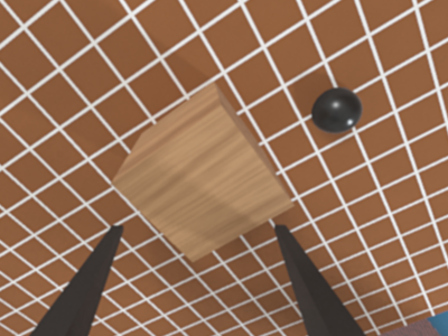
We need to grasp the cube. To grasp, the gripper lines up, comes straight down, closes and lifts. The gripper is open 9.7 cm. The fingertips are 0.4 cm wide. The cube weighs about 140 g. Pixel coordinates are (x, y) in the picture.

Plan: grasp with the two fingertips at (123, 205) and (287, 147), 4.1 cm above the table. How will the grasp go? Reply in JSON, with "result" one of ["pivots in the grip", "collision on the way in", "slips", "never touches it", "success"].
{"result": "success"}
